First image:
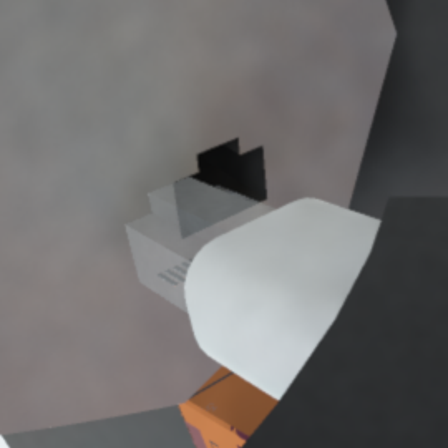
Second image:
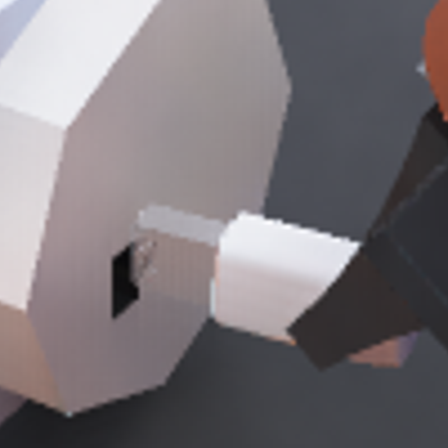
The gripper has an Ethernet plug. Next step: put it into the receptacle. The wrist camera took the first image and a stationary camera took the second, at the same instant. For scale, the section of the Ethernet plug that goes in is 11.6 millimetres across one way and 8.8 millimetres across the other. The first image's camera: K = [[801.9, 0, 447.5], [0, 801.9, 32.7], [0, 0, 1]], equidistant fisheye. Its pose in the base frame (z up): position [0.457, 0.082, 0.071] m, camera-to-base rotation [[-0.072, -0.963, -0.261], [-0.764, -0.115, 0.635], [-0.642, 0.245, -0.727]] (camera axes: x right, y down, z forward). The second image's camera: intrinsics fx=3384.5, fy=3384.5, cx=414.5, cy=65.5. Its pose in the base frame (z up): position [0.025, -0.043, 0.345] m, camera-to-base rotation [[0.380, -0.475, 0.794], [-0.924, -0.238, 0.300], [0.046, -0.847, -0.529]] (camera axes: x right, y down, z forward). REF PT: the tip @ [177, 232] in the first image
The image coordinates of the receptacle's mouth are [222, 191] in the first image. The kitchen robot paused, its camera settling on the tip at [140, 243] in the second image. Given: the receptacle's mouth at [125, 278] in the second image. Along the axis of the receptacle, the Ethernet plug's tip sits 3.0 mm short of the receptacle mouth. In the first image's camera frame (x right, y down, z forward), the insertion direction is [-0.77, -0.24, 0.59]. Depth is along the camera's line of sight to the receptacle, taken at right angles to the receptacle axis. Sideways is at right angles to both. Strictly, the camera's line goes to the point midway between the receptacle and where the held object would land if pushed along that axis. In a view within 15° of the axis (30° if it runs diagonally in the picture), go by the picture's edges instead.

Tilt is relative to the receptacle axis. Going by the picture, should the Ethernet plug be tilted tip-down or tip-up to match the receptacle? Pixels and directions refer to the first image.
tip-up

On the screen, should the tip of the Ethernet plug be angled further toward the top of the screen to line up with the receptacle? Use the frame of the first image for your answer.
Yes

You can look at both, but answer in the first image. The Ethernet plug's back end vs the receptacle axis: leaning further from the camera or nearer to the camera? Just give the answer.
nearer

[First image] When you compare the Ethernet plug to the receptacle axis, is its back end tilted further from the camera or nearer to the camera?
nearer

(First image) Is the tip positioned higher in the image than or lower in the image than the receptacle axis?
lower

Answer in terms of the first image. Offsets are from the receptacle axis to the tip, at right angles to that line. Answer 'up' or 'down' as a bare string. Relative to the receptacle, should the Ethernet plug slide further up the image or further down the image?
up

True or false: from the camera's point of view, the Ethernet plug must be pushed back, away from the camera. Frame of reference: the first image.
True

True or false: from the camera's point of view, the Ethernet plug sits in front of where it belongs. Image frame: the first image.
True

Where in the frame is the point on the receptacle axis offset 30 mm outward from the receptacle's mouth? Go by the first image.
[424, 315]

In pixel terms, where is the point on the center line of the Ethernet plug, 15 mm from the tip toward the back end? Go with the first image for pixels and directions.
[264, 276]

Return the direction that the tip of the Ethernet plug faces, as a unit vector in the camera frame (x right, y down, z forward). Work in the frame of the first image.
[-0.77, -0.08, 0.63]

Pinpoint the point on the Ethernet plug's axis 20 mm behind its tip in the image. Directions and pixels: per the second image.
[257, 275]

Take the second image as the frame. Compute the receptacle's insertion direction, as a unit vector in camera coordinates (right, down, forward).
[-0.86, -0.30, 0.40]

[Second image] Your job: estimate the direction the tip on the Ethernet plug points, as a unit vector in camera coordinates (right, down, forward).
[-0.93, -0.23, 0.27]

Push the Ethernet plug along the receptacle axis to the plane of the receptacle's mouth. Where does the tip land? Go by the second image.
[124, 237]

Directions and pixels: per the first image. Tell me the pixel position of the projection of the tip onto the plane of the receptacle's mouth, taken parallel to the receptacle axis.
[162, 220]

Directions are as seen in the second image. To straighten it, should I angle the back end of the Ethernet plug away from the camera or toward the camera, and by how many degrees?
Toward the camera, 8 degrees
